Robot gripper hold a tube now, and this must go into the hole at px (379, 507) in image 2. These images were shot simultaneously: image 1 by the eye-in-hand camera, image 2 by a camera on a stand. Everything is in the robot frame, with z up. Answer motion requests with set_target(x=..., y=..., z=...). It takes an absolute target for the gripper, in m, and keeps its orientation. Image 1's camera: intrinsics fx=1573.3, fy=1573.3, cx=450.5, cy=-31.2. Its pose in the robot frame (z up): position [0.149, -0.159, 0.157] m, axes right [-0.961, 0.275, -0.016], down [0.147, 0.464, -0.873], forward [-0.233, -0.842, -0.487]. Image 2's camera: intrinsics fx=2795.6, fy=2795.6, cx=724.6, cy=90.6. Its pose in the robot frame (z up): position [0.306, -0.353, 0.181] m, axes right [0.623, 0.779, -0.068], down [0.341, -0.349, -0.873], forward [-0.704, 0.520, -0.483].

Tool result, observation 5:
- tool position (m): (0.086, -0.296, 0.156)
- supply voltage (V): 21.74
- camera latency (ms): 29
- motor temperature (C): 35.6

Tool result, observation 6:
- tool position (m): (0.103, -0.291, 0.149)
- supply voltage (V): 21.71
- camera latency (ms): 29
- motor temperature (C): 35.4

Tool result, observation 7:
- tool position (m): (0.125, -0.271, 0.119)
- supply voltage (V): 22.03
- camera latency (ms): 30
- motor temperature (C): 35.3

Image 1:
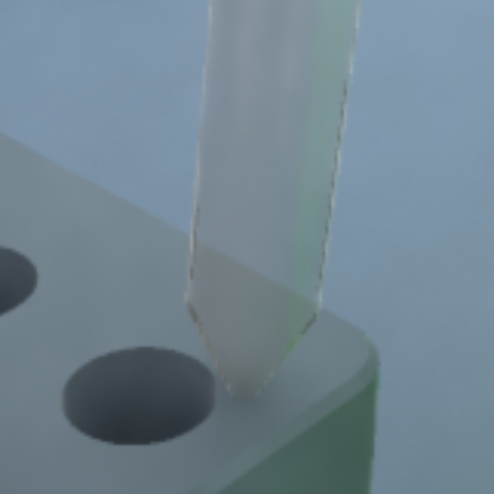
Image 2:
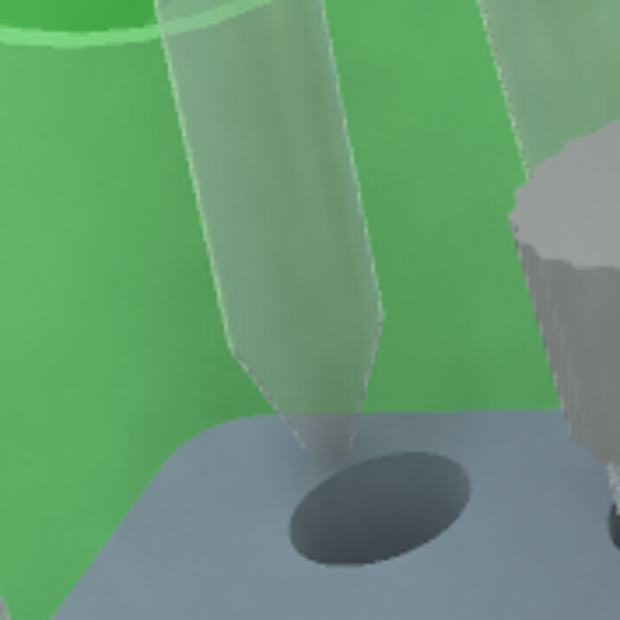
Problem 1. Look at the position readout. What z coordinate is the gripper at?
0.119 m
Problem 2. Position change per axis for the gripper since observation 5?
(0.039, 0.025, -0.037)
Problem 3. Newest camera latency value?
30 ms
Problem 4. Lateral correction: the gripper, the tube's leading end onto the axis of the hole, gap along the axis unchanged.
set_target(x=0.134, y=-0.272, z=0.120)
